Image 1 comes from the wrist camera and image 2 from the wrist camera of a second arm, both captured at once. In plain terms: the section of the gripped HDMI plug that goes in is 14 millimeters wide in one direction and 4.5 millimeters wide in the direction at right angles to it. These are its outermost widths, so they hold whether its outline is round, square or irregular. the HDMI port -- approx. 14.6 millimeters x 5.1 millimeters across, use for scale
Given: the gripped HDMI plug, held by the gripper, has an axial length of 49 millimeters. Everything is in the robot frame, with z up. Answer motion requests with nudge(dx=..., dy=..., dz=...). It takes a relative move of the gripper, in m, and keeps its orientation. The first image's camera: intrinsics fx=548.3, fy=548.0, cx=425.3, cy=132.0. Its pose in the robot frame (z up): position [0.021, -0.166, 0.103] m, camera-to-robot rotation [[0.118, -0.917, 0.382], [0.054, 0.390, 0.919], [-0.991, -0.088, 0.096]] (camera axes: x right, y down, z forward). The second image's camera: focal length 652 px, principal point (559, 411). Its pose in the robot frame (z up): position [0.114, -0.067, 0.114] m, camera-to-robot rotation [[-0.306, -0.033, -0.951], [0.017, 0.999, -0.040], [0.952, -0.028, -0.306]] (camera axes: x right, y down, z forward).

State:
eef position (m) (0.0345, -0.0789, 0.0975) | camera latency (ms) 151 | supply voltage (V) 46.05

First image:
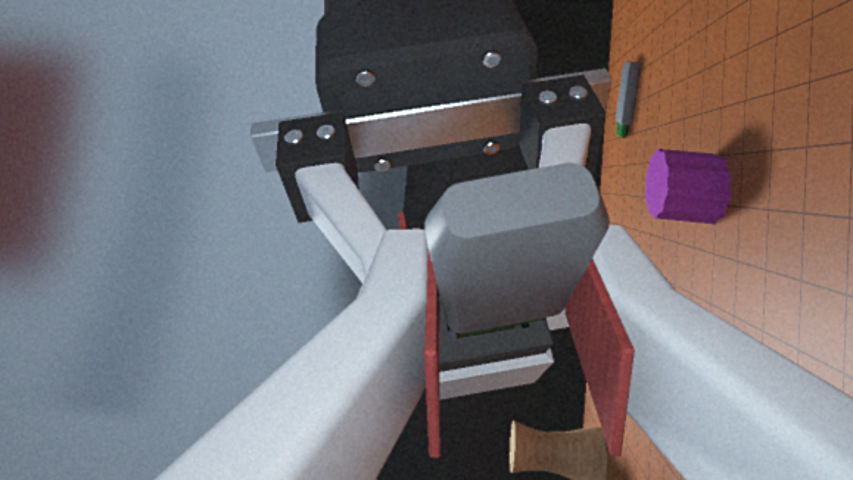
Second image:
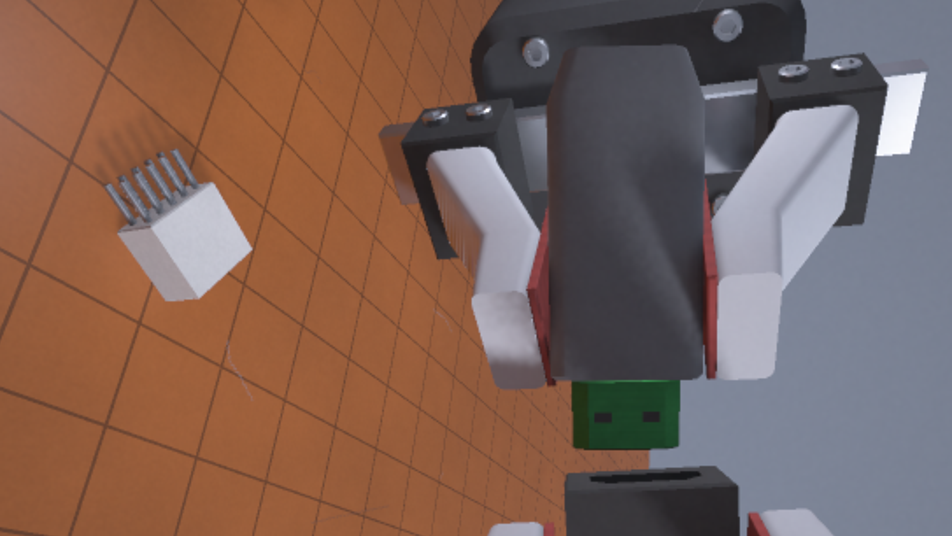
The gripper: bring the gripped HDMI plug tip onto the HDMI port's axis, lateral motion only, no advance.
nudge(dx=-0.0003, dy=0.0000, dz=0.0024)
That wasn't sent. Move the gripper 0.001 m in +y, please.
nudge(dx=0.0000, dy=0.0010, dz=0.0000)
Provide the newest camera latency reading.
151 ms
